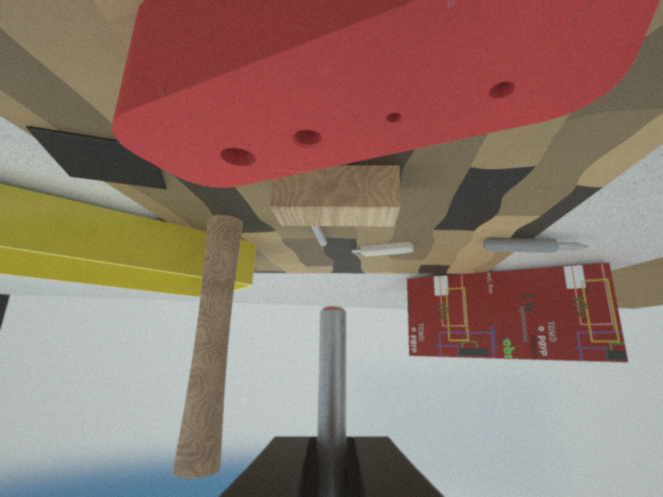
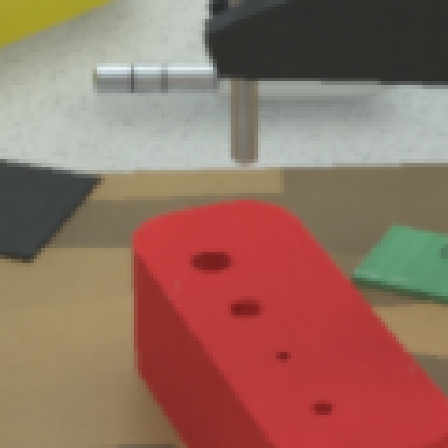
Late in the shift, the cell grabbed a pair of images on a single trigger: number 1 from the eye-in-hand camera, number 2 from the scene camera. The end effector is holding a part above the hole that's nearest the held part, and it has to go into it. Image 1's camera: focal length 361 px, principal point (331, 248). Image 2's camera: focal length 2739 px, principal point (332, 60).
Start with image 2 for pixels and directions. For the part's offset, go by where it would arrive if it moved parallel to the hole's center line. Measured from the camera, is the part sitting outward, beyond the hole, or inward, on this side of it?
Inward

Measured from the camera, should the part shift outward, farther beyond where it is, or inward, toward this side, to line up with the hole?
Outward
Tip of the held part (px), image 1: (333, 307)
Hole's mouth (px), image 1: (308, 139)
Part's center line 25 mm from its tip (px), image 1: (331, 462)
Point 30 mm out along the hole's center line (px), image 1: (300, 280)
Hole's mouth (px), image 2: (246, 307)
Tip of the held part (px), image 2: (244, 161)
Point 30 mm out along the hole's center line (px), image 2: (245, 168)
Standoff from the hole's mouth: 35 mm
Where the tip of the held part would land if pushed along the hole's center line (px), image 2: (246, 324)
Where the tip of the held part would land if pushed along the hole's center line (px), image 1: (337, 139)
